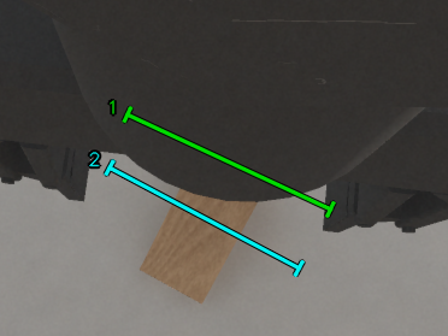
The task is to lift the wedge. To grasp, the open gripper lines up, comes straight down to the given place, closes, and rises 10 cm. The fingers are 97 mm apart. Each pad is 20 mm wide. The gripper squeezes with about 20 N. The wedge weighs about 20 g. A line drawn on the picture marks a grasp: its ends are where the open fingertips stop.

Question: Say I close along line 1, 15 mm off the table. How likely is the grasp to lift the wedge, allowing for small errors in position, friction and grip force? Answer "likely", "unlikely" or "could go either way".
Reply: likely
